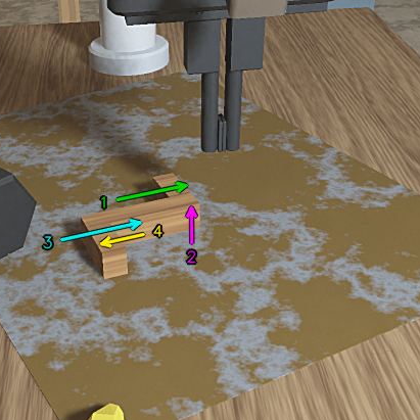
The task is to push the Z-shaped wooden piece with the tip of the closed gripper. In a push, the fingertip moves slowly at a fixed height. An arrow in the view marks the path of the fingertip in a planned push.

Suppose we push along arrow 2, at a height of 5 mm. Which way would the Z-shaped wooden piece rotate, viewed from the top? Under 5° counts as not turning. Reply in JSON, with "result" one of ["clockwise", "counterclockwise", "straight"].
{"result": "counterclockwise"}
